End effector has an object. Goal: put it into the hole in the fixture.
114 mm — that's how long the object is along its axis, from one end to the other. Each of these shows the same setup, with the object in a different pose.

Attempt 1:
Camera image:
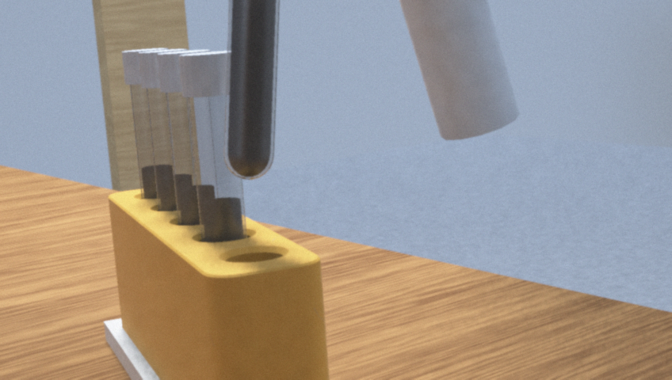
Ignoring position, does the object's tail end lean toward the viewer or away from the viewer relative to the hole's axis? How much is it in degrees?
4.8 deg away
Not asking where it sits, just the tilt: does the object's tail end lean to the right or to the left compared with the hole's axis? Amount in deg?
6.8 deg right
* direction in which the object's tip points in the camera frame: [-0.04, 1.00, 0.08]

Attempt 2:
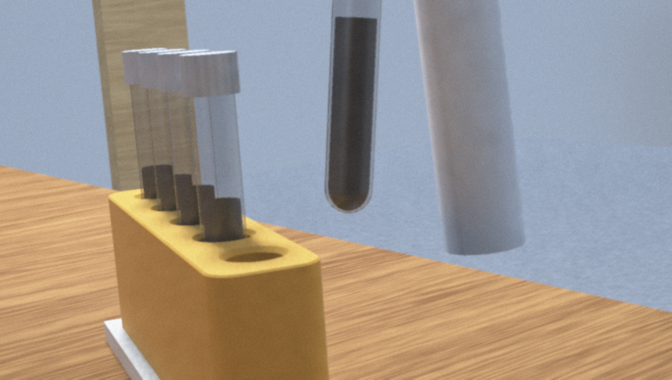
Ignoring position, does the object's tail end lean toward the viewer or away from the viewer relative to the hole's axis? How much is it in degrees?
1.9 deg away
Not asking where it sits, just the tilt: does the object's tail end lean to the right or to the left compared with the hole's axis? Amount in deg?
6.5 deg right
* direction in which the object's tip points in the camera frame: [-0.04, 0.99, 0.13]

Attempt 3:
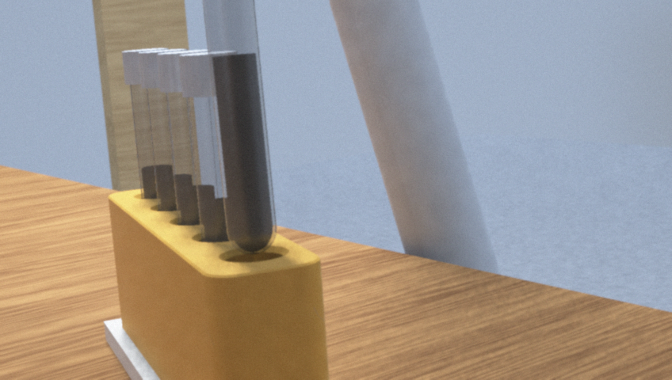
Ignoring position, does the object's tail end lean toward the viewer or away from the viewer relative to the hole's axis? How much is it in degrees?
0.6 deg away
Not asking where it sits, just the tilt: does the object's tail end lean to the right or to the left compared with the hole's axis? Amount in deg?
1.0 deg left
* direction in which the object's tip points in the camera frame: [0.09, 0.98, 0.16]

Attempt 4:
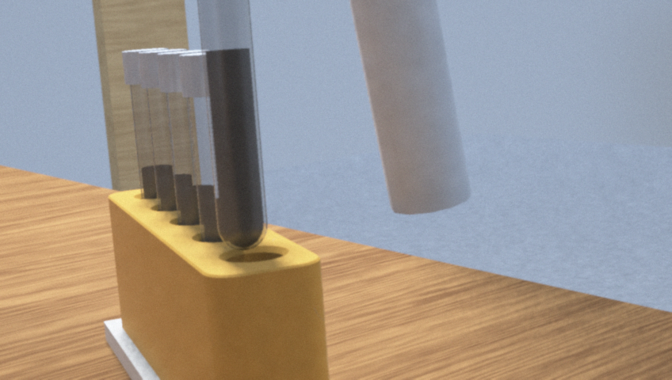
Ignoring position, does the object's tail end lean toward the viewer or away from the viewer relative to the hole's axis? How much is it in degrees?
0.0 deg
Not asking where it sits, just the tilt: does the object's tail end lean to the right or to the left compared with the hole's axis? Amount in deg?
0.0 deg
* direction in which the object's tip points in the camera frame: [0.07, 0.98, 0.17]

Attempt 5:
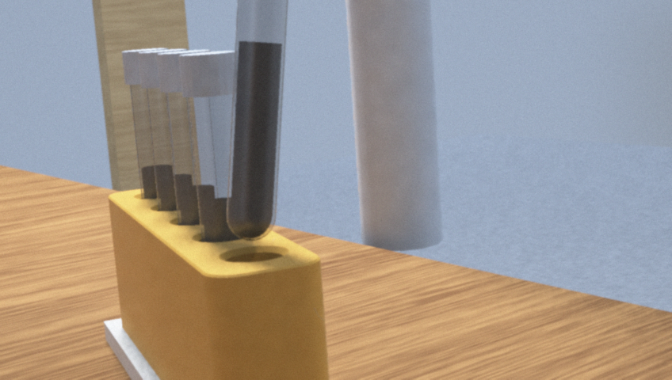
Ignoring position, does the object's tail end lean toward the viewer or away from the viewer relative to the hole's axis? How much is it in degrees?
2.4 deg away
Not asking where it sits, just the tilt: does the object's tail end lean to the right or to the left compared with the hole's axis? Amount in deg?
7.8 deg right
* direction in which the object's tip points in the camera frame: [-0.06, 0.99, 0.12]

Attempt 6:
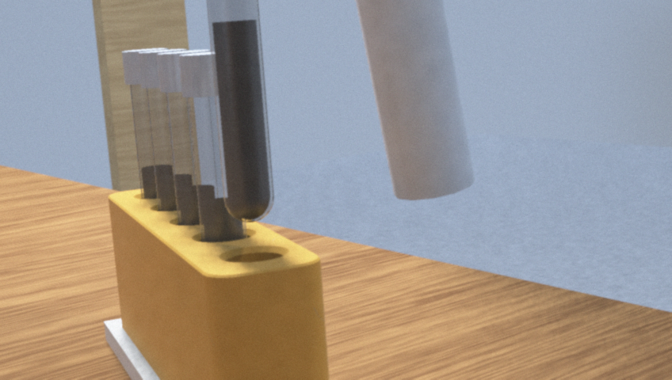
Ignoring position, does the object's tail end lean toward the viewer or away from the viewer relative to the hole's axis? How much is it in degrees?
0.0 deg
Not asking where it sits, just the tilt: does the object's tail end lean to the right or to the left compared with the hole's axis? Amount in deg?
0.0 deg
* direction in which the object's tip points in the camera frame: [0.07, 0.98, 0.17]

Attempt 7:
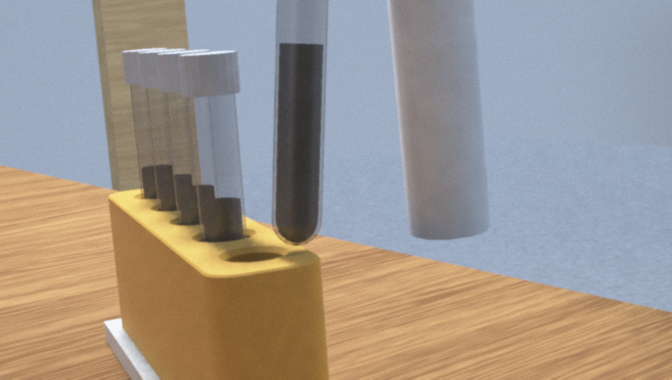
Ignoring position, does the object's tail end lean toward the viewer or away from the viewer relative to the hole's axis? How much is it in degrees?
1.3 deg away
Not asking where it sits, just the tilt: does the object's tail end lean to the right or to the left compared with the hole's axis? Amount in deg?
5.9 deg right
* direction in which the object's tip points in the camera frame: [-0.03, 0.99, 0.14]

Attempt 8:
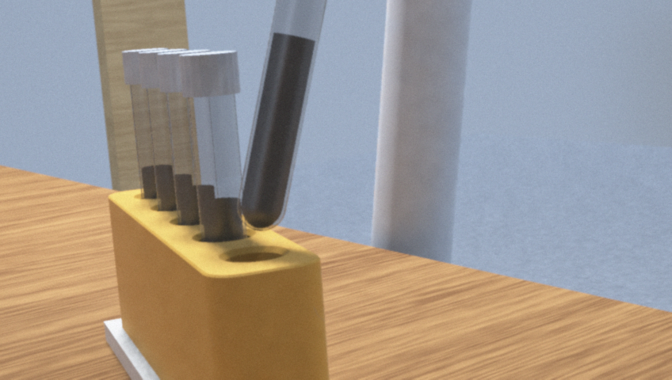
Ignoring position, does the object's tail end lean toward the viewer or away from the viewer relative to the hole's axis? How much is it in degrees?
4.0 deg away
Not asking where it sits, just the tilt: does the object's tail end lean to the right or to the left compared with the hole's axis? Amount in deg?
15.6 deg right
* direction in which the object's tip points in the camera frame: [-0.19, 0.98, 0.08]
